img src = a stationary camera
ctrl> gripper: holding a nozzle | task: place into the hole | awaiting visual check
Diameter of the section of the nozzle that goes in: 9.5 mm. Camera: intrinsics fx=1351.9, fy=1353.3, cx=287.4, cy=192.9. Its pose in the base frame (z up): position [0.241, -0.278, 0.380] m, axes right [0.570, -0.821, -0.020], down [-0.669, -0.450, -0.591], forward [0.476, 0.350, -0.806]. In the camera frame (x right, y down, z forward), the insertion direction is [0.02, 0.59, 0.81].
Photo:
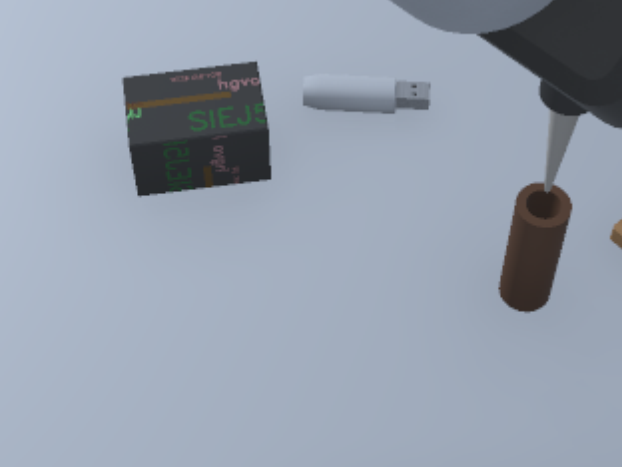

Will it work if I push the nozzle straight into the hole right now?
Yes. It's lined up and straight, so slide it straight in.
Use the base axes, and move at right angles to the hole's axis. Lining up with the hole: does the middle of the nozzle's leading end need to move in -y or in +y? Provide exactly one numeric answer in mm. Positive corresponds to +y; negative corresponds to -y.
0.0
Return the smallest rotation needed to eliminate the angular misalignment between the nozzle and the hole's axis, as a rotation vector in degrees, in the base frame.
[0, 0, 0]
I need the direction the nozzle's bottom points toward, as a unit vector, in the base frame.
[0.00, 0.00, -1.00]
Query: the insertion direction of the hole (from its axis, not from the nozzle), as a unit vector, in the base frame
[0.00, 0.00, -1.00]
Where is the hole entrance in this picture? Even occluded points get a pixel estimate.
(543, 204)
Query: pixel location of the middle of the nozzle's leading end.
(547, 189)
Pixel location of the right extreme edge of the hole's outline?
(561, 208)
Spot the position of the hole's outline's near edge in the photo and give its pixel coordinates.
(540, 218)
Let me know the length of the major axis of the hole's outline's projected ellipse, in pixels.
36 px
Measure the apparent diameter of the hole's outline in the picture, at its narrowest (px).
28 px
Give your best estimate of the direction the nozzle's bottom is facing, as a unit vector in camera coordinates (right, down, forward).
[0.02, 0.59, 0.81]
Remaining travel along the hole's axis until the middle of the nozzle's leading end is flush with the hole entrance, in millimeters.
7.4 mm
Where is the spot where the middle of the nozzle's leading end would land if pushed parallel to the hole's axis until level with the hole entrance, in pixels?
(543, 204)
